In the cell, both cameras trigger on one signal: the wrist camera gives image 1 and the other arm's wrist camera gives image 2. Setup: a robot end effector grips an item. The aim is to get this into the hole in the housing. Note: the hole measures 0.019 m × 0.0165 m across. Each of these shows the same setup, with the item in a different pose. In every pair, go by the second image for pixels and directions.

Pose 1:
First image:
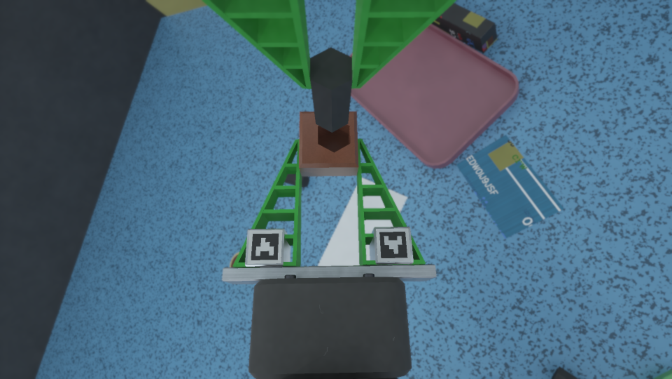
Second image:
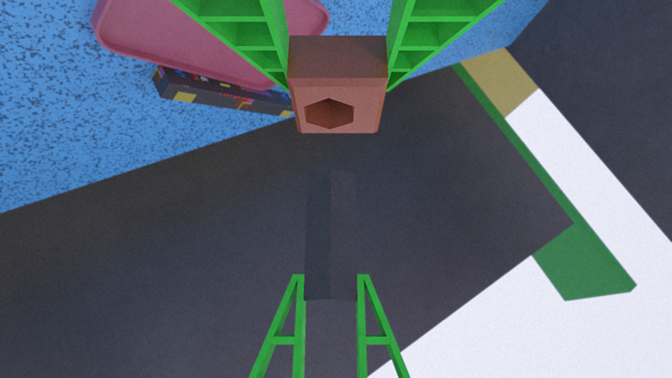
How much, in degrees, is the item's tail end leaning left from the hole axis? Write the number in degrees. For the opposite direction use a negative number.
0

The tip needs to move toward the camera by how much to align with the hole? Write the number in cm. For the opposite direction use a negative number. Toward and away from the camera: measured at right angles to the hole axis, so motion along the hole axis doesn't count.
-0.1
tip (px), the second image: [331, 179]
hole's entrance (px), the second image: [329, 114]
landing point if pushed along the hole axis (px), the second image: [332, 113]
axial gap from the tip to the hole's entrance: 2.4 cm

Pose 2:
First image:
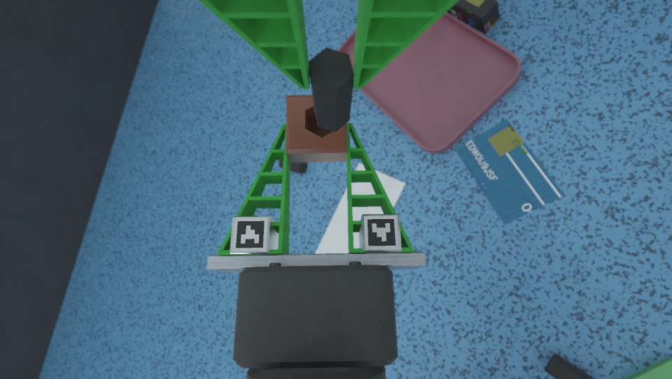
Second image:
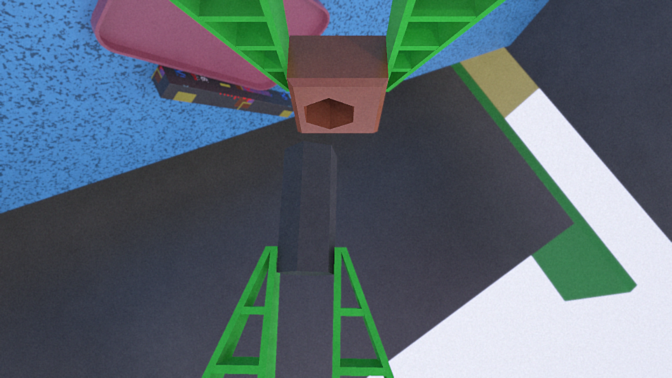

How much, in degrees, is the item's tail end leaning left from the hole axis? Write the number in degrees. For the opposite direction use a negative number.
1

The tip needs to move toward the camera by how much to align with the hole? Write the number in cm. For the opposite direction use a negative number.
-0.5
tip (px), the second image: [311, 152]
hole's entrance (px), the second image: [329, 114]
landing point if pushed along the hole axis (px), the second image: [312, 105]
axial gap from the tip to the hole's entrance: 1.7 cm

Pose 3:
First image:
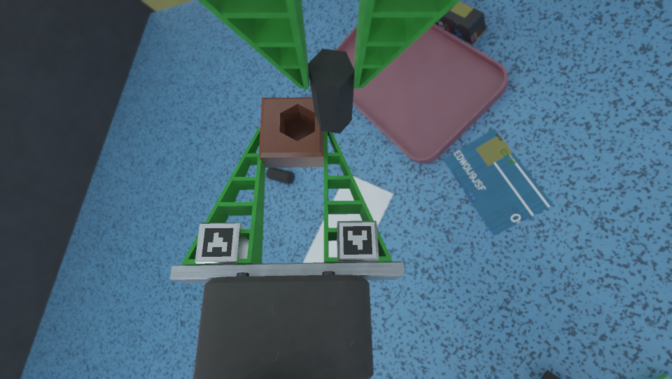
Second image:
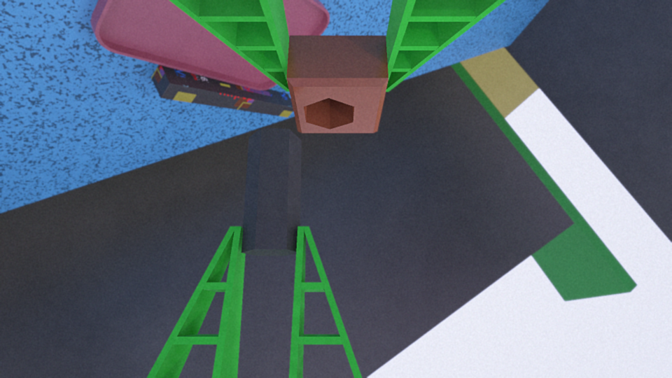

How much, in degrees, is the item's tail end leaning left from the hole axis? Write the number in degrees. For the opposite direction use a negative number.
-2

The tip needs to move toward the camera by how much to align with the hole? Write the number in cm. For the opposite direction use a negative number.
-0.1
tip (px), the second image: [275, 138]
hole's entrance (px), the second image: [329, 114]
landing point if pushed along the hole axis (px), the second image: [277, 109]
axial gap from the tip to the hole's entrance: 1.1 cm

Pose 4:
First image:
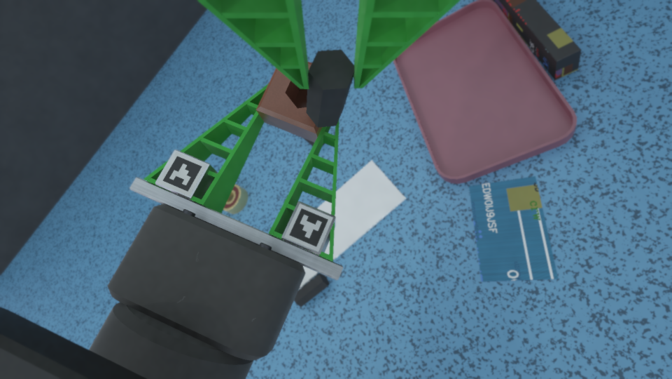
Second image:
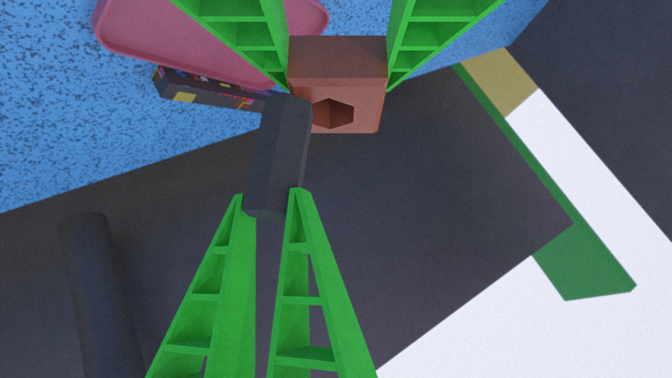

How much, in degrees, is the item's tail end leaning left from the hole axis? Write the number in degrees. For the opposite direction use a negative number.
7

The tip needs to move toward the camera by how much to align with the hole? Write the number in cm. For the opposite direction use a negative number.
-0.5
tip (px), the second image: [290, 106]
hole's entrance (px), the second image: [329, 114]
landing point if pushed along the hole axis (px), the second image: [290, 103]
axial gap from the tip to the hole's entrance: 0.1 cm
